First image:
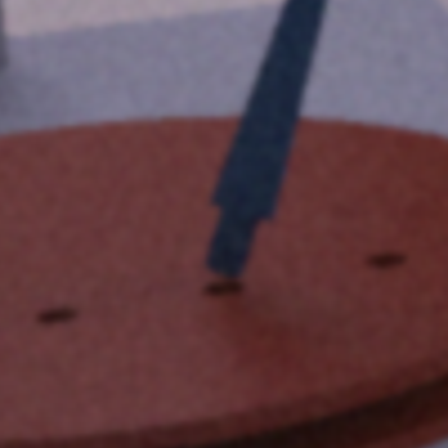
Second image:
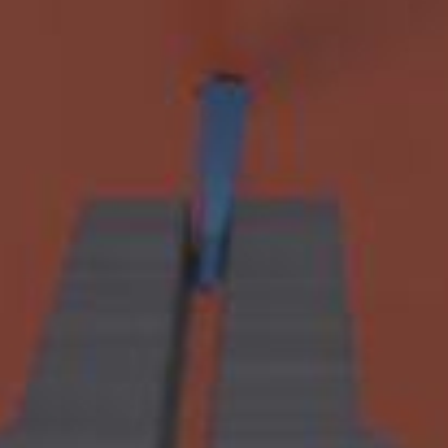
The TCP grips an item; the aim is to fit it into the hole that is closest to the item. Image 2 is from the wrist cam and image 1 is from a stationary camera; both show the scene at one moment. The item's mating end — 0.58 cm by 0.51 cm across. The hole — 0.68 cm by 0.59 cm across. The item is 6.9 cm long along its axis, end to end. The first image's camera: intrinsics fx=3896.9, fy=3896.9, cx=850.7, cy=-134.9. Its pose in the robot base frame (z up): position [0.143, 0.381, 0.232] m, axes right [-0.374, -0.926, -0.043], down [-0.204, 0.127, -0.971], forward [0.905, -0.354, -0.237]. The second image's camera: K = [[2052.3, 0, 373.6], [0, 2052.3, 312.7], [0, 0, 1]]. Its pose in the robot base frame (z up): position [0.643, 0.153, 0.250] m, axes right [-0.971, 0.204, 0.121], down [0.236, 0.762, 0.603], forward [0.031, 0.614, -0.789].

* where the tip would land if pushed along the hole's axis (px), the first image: (224, 287)
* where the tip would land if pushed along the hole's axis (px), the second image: (221, 96)

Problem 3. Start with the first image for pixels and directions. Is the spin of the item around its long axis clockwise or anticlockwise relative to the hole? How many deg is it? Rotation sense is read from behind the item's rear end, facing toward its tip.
21 degrees clockwise

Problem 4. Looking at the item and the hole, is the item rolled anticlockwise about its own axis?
no

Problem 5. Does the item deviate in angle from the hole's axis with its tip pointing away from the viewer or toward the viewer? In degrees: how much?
3 degrees toward

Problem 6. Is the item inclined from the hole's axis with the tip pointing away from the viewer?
no
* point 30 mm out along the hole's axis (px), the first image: (206, 84)
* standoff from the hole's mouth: 2.3 mm
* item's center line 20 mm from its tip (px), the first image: (263, 139)
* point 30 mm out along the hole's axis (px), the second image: (242, 247)
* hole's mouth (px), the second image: (223, 96)
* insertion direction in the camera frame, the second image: [-0.12, -0.60, 0.79]
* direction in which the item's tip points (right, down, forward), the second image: [-0.06, -0.28, 0.96]

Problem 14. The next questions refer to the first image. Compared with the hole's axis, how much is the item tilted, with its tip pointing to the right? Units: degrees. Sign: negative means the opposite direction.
-21

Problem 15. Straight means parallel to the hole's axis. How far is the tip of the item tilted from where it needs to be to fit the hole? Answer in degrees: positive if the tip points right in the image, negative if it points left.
-21°
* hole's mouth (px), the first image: (223, 287)
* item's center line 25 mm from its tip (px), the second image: (218, 151)
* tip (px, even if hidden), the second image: (222, 106)
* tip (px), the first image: (222, 272)
